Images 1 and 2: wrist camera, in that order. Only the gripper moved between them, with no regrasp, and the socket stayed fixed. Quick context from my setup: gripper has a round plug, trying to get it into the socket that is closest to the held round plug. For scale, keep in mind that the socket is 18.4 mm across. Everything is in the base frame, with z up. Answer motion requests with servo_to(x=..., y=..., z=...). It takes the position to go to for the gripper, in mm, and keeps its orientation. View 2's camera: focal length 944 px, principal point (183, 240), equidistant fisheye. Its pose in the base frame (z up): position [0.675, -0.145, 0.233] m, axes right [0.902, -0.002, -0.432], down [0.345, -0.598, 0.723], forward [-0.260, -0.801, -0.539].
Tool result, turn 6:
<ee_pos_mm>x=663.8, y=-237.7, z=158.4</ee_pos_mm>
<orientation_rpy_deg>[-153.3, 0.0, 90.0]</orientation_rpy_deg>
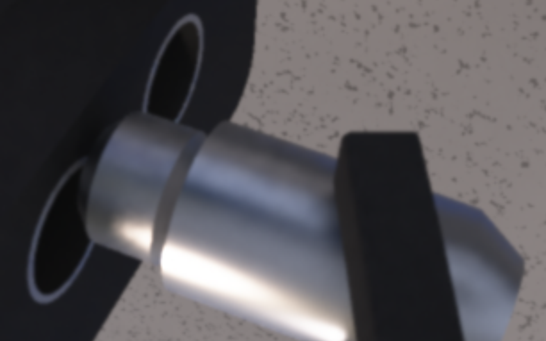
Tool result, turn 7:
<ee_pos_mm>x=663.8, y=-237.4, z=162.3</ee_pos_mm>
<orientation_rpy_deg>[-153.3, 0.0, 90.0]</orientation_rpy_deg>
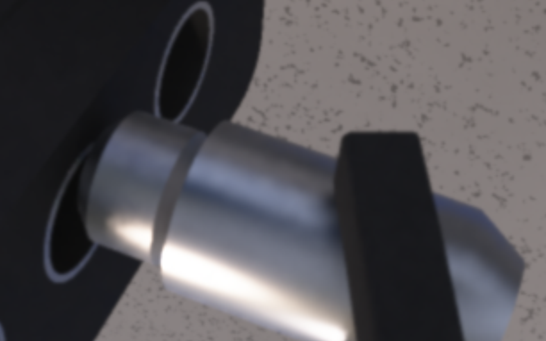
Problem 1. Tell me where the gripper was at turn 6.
x=663.8, y=-237.7, z=158.4
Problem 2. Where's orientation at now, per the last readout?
[-153.3, 0.0, 90.0]
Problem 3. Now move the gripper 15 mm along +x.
servo_to(x=678.8, y=-237.4, z=162.3)
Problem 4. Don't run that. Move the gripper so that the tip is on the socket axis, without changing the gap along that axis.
servo_to(x=663.8, y=-243.1, z=165.2)
